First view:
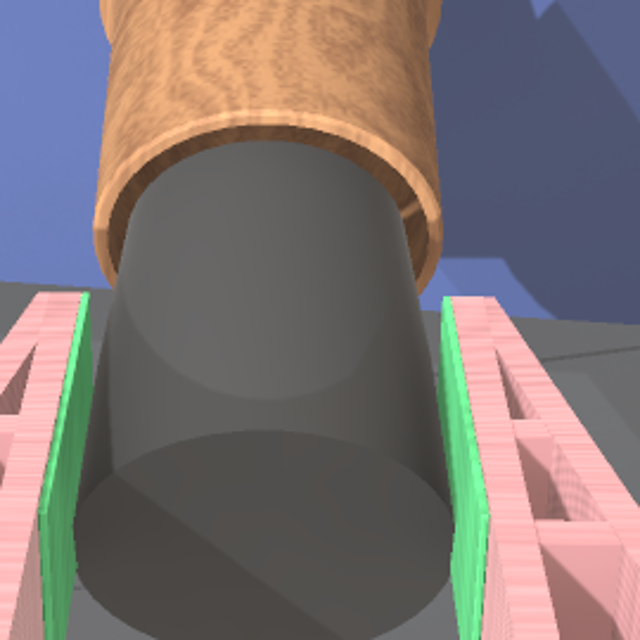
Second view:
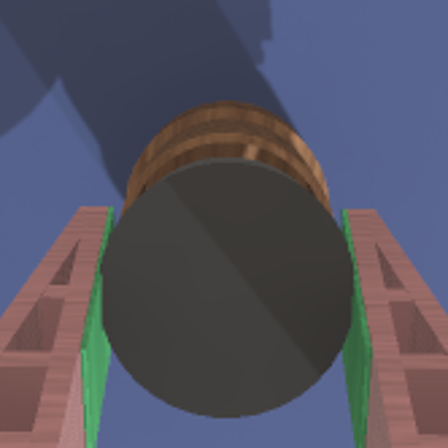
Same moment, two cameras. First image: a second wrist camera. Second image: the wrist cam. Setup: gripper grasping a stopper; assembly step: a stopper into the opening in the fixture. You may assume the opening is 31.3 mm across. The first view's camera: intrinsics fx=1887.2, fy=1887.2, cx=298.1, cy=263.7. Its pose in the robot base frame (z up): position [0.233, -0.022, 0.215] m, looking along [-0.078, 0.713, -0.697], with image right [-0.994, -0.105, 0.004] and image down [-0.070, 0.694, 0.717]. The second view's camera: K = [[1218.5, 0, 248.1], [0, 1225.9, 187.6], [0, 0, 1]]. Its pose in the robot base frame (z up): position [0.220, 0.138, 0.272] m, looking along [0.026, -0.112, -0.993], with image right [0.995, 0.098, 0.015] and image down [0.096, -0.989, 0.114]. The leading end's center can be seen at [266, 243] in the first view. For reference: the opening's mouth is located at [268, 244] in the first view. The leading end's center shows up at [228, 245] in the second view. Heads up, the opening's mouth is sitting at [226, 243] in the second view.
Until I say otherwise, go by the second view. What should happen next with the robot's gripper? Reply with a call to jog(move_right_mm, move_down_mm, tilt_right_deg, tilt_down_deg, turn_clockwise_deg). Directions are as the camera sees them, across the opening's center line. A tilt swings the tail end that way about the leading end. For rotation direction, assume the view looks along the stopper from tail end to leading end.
jog(-0.2, -0.3, 0, 0, 0)
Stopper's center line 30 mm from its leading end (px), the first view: [264, 490]
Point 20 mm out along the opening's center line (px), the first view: [266, 401]
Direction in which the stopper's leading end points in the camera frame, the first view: [-0.01, -0.72, 0.70]
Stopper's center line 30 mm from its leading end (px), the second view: [227, 281]
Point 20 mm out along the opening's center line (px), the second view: [226, 266]
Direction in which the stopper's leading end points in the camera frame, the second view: [-0.01, -0.11, 0.99]
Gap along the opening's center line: 0 mm
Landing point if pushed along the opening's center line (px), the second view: [228, 244]
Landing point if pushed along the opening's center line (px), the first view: [266, 242]
